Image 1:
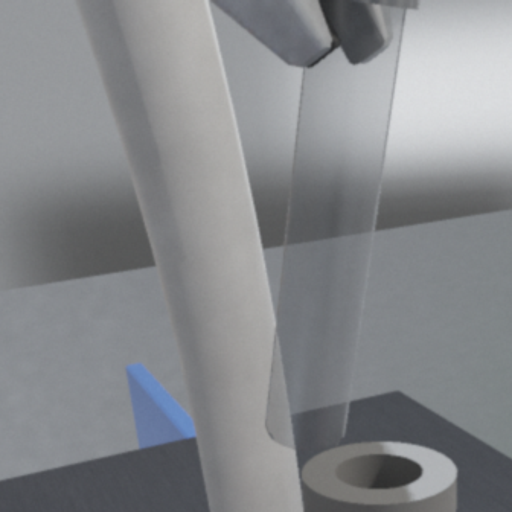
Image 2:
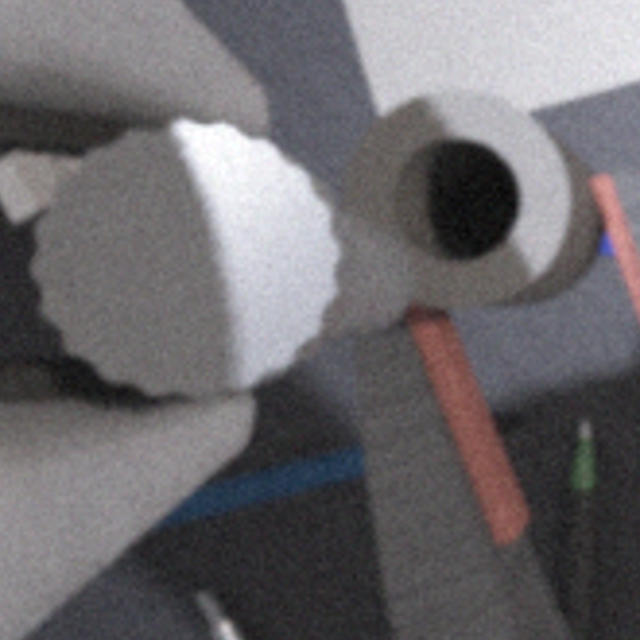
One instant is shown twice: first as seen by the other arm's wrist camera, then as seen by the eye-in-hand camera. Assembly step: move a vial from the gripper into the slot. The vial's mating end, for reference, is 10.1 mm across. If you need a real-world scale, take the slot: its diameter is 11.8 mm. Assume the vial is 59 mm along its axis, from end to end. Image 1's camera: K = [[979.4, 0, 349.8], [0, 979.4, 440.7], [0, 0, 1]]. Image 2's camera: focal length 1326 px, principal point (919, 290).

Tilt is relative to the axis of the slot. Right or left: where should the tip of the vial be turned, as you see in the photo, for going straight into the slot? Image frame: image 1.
right
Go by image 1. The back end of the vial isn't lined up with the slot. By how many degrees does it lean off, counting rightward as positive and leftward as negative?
+9°
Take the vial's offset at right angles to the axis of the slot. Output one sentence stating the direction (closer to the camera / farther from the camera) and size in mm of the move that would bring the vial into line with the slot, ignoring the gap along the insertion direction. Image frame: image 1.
Move it 4.3 mm farther from the camera.
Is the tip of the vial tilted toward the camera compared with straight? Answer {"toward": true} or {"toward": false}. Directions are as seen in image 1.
{"toward": false}
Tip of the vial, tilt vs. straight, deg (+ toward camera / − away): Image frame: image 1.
-3°
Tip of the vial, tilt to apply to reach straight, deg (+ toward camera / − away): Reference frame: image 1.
3°
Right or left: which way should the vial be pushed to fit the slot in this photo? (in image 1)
It should be pushed to the right.
